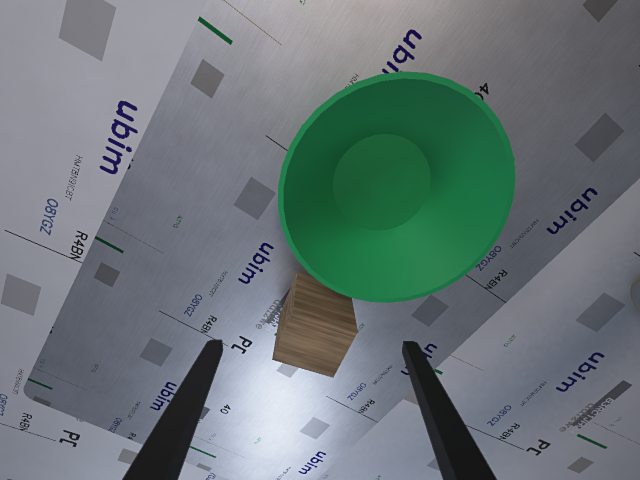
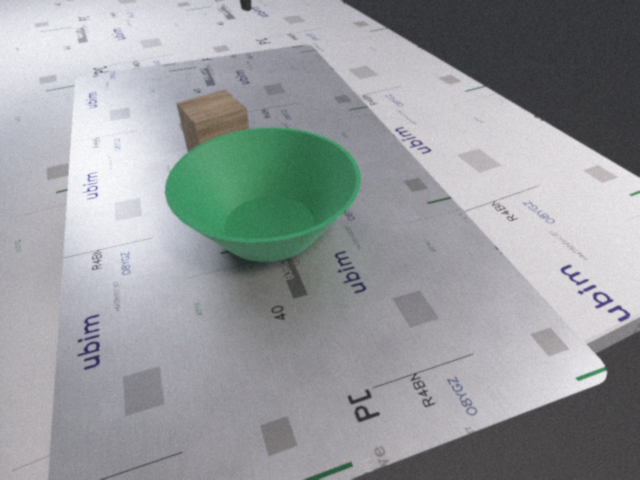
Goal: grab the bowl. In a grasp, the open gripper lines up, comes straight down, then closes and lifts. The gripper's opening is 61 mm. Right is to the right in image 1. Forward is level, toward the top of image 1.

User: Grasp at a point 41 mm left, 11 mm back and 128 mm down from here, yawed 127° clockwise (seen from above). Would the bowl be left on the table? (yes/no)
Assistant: yes
